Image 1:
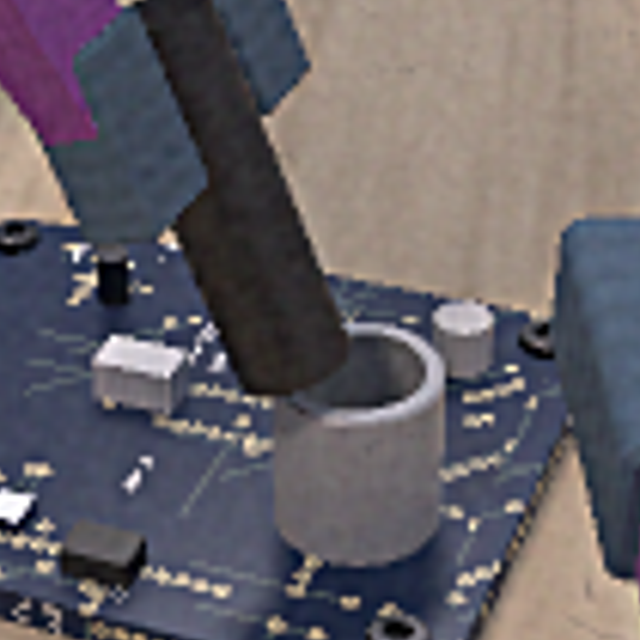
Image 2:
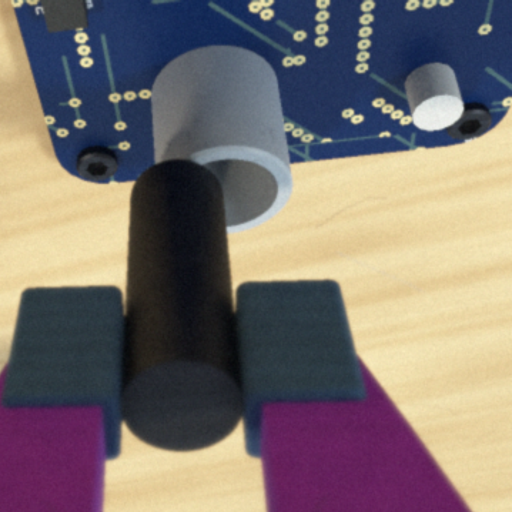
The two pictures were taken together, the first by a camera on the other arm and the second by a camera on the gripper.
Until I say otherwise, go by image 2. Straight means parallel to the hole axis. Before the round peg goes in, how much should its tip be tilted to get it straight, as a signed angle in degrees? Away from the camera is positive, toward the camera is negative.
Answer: -20°
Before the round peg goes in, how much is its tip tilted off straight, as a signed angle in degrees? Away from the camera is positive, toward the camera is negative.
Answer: +20°
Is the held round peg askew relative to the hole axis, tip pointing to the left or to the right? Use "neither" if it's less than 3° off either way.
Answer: neither
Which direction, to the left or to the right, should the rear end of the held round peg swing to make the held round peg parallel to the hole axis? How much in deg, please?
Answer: 1° right
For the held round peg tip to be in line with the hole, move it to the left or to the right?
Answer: Right
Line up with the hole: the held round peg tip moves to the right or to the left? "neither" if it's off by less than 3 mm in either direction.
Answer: Right
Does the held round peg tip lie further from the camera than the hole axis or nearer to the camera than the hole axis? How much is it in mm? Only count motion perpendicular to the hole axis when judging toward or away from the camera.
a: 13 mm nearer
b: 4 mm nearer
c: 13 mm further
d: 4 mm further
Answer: b
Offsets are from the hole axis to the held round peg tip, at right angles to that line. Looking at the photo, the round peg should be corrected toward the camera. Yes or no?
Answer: No
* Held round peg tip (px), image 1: x=295, y=364
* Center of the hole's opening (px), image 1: x=358, y=369
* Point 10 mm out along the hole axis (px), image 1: x=358, y=277
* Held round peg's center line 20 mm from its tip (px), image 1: x=214, y=169
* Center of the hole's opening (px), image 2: x=225, y=194
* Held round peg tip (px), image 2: x=176, y=200
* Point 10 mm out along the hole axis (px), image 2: x=232, y=263
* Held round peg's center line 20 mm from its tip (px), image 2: x=179, y=305
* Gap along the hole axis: 3 mm
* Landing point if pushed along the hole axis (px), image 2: x=175, y=178
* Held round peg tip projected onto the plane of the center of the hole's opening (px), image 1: x=295, y=395
